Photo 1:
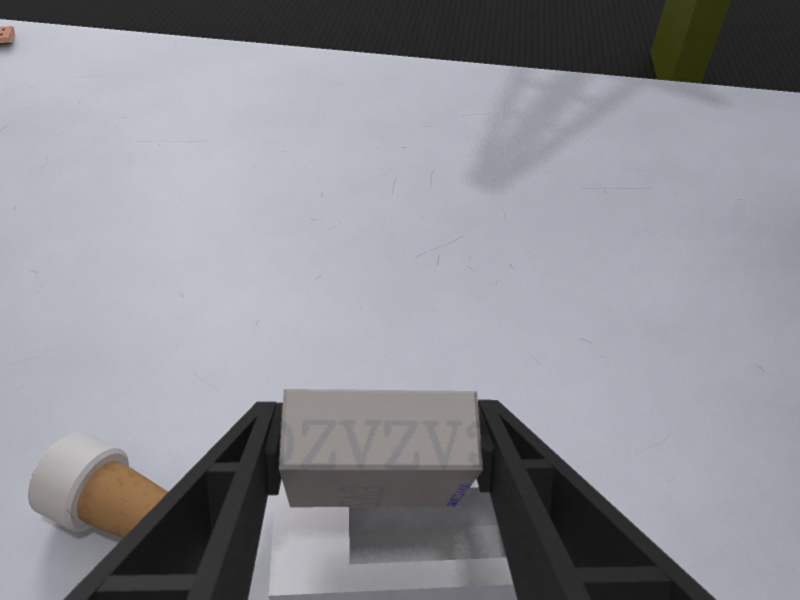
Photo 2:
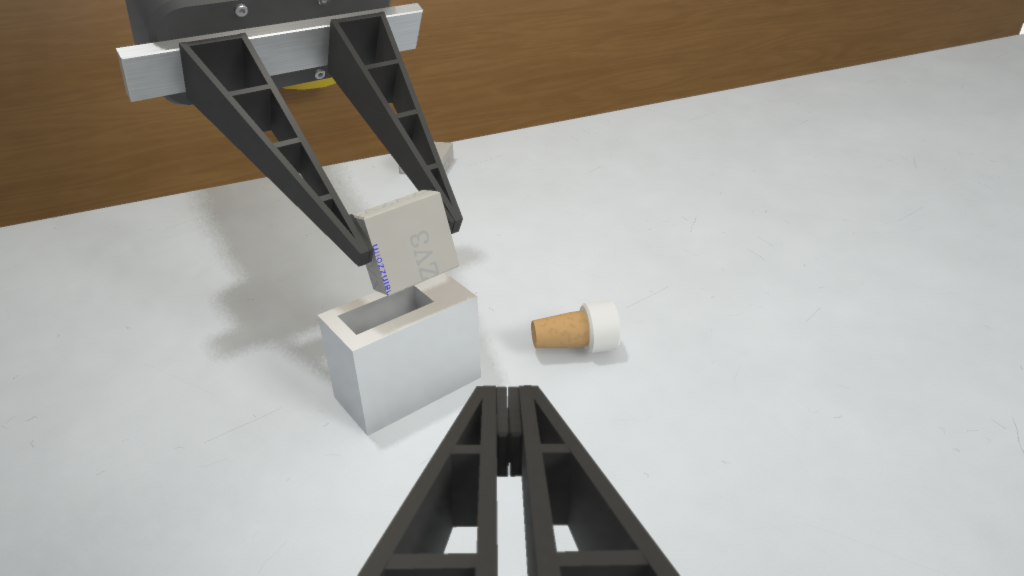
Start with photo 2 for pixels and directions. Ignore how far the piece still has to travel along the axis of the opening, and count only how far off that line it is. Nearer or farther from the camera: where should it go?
nearer

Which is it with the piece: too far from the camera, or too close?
Too far from the camera, 1 mm.

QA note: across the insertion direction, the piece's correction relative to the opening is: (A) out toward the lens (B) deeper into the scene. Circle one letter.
A

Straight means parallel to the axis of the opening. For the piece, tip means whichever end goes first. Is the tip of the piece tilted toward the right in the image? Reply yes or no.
yes

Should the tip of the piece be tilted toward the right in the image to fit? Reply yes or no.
no

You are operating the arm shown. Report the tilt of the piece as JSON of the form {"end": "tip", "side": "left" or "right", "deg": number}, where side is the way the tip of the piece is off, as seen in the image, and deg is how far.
{"end": "tip", "side": "right", "deg": 9.5}

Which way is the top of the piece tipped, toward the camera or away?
away

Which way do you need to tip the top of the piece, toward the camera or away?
toward

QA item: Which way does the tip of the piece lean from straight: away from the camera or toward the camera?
The tip leans 15.4° toward the camera.

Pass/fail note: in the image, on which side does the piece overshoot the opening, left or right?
Right

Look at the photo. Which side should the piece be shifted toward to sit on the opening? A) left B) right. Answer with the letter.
A

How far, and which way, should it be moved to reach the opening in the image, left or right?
13 mm left
